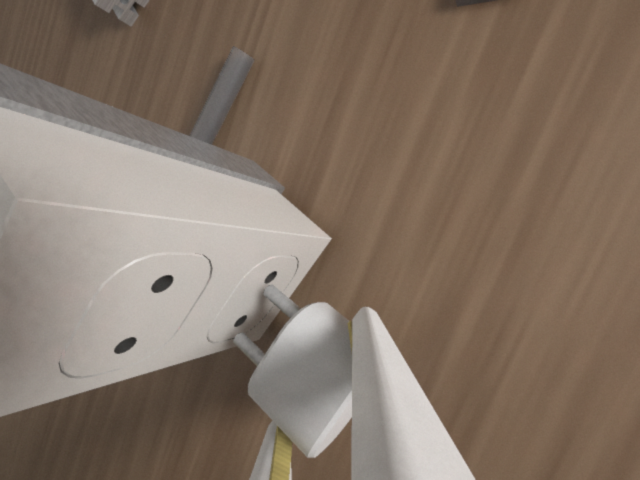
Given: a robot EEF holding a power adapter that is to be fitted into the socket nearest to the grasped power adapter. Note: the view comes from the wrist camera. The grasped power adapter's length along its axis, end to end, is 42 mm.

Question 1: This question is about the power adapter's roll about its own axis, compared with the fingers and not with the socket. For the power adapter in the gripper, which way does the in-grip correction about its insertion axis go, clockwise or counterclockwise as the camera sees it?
counterclockwise
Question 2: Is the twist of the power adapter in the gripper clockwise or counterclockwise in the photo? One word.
clockwise
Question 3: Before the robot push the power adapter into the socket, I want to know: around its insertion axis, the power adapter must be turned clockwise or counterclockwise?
Counterclockwise
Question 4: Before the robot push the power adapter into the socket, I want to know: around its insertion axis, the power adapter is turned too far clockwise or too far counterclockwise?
Too far clockwise
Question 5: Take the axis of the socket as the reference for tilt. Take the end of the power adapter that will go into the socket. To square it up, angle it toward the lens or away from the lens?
Toward the lens
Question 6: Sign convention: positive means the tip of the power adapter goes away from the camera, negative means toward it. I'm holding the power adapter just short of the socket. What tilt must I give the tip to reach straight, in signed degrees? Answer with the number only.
-3
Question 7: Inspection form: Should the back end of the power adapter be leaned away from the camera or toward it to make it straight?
The back end should be leaned 3° away from the camera.
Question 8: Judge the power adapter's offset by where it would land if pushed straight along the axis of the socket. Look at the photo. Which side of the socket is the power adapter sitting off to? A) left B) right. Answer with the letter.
A
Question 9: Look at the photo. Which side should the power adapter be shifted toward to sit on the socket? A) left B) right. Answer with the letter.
B
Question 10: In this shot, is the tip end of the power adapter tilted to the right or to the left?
It's tilted to the left.
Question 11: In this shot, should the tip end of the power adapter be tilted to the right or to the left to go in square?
It should be tilted to the right.
